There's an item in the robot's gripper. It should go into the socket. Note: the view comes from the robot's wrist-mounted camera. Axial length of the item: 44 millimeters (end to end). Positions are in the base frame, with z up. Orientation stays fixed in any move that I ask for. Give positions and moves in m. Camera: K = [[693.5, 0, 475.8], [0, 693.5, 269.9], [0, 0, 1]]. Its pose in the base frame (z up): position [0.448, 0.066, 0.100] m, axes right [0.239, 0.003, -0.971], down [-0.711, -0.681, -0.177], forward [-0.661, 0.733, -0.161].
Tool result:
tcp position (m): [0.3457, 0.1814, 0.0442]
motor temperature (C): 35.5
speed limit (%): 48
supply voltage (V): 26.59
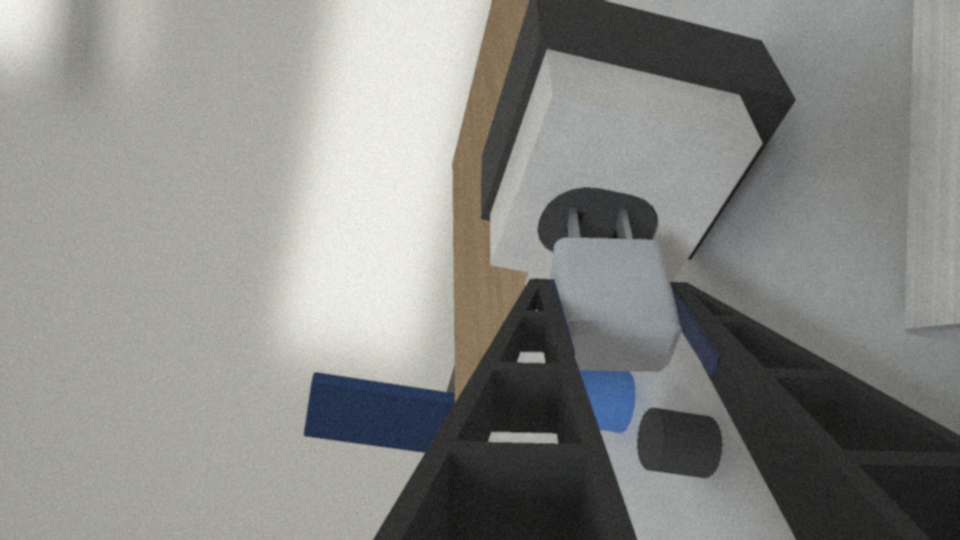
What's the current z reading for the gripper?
0.0442
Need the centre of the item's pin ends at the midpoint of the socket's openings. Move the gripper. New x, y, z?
[0.3420, 0.1817, 0.0424]
